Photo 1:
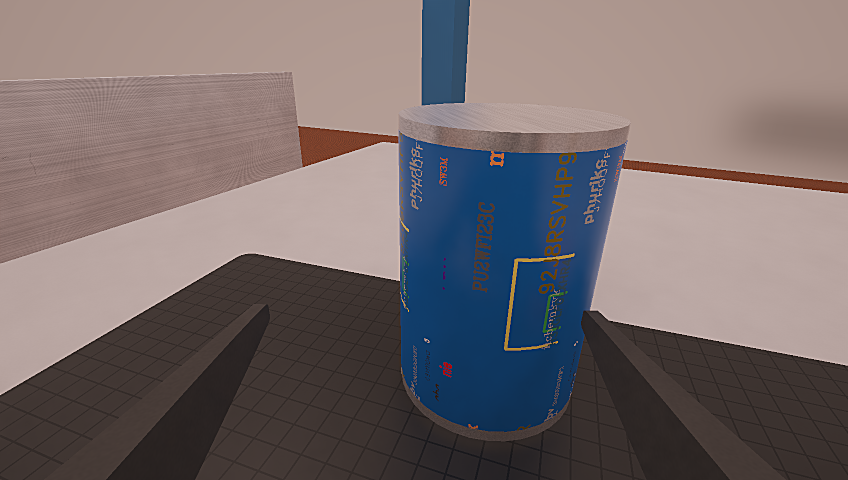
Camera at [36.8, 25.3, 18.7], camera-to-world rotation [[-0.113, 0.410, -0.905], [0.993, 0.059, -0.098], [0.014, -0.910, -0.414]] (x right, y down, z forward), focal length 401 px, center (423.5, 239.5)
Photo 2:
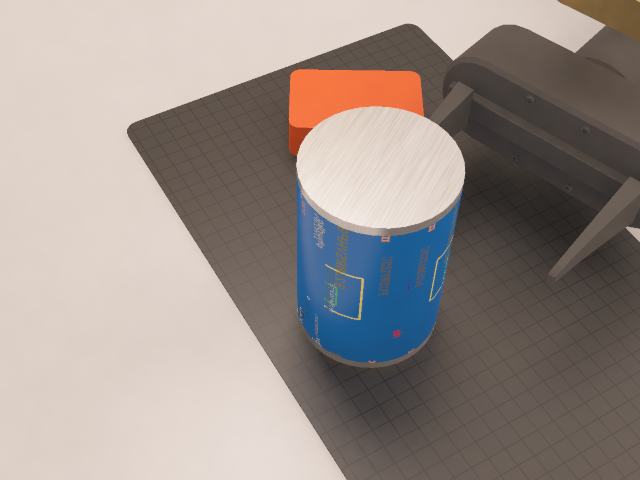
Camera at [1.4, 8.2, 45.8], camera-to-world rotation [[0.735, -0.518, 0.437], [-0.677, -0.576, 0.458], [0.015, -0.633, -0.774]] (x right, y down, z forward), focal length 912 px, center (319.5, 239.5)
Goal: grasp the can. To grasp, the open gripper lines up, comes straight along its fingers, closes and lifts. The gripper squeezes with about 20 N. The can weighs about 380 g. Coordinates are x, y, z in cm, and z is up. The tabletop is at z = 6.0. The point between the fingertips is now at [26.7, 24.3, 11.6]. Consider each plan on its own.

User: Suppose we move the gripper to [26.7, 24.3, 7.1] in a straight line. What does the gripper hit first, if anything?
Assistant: The table

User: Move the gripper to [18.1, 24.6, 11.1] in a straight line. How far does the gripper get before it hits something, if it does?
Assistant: About 0.9 cm

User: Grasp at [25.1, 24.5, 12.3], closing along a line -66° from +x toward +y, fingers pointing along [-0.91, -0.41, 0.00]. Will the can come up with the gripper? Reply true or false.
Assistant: false

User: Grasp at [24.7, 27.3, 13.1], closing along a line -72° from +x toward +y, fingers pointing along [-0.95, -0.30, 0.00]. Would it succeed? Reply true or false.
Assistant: false

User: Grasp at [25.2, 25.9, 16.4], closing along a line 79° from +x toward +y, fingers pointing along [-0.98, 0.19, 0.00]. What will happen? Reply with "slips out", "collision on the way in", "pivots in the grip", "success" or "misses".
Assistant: slips out

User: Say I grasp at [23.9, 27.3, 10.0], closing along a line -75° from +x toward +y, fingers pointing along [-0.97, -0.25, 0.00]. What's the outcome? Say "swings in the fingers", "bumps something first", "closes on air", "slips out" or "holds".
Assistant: bumps something first

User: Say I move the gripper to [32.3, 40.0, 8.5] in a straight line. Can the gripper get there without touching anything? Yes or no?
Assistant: No
